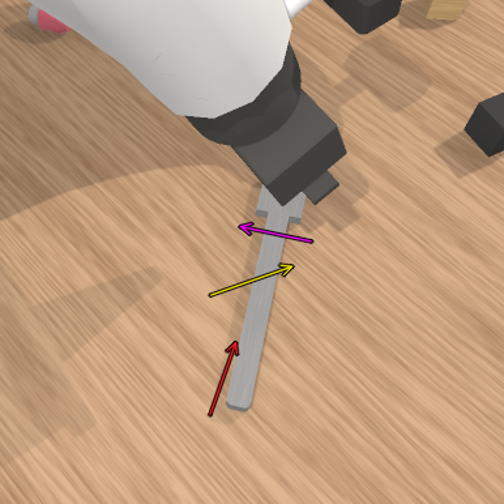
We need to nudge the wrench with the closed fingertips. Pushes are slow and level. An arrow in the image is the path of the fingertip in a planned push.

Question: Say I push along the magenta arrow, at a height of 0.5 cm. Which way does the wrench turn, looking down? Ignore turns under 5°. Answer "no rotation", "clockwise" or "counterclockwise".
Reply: counterclockwise
